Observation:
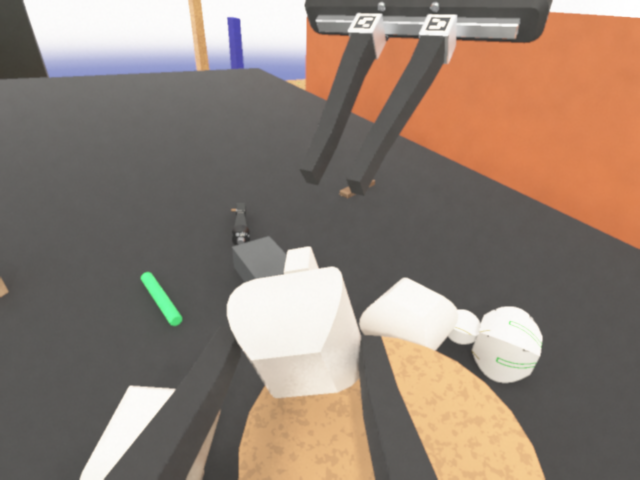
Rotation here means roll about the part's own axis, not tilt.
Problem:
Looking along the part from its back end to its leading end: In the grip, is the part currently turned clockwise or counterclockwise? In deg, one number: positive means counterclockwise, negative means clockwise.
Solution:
17

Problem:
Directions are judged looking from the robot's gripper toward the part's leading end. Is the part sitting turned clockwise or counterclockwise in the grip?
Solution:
counterclockwise

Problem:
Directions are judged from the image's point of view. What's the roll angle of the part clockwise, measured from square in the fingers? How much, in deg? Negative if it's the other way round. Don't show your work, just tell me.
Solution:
-17
